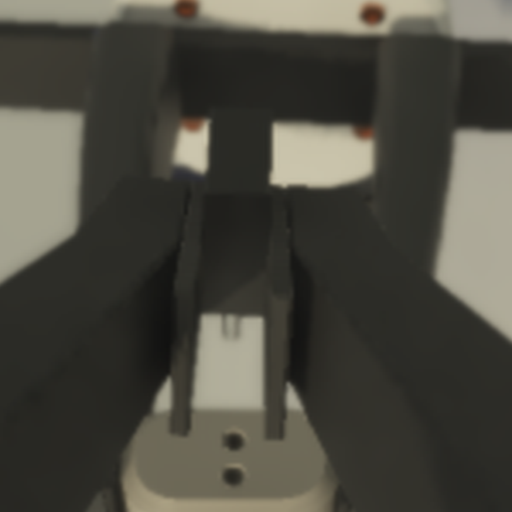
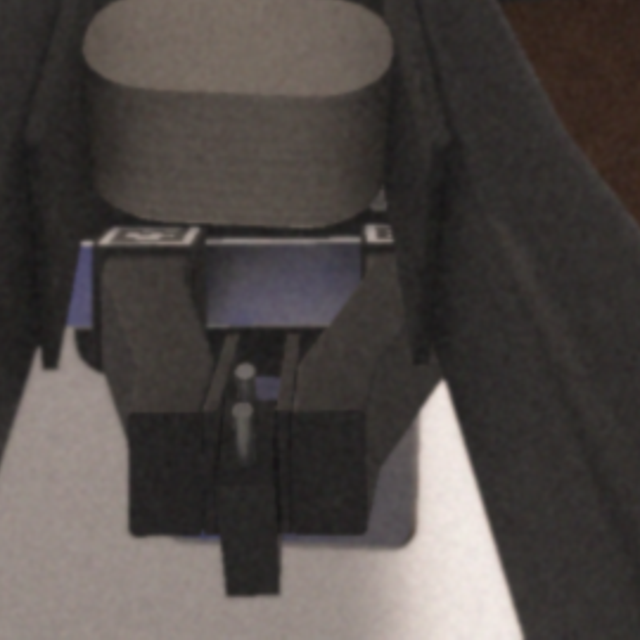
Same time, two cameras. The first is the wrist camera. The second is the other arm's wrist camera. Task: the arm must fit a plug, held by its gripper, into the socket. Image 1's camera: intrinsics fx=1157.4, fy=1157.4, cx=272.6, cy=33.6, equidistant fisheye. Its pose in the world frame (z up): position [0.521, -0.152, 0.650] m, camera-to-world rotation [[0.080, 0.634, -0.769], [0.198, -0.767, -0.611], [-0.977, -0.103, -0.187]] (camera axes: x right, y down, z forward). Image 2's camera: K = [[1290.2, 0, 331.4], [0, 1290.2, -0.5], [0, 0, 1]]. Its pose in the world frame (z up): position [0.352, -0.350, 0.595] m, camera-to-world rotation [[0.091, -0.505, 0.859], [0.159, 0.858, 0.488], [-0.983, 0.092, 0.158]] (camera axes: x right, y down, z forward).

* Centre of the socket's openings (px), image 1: (233, 457)
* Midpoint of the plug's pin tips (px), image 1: (232, 315)
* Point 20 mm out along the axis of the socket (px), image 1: (229, 368)
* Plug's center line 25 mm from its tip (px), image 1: (239, 161)
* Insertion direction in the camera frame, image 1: [0.00, 0.77, 0.64]
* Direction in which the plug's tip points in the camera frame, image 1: [-0.05, 0.76, 0.65]
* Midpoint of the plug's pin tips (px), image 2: (243, 390)
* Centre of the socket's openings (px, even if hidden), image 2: (244, 178)
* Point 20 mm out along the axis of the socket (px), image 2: (244, 330)
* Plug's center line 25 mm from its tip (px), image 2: (254, 543)
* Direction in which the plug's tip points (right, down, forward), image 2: [-0.01, -0.85, -0.53]
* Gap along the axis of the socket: 23.9 mm
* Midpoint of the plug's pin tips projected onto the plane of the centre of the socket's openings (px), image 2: (244, 209)
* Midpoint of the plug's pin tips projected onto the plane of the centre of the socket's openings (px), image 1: (236, 427)

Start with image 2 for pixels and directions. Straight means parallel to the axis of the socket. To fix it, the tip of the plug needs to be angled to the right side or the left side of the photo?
It needs to be angled to the right side.

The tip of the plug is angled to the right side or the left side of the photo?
It is angled to the left side.

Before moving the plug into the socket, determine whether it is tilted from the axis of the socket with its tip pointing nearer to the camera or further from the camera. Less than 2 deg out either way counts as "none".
none

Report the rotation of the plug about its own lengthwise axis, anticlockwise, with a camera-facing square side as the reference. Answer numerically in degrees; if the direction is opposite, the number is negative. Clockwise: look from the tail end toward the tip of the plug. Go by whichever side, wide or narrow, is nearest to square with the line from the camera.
6

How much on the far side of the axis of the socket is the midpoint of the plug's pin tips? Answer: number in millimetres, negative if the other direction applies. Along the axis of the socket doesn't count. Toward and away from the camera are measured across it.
-4.5

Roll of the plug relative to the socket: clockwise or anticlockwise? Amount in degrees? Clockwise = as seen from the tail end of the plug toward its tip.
Clockwise, 2 deg
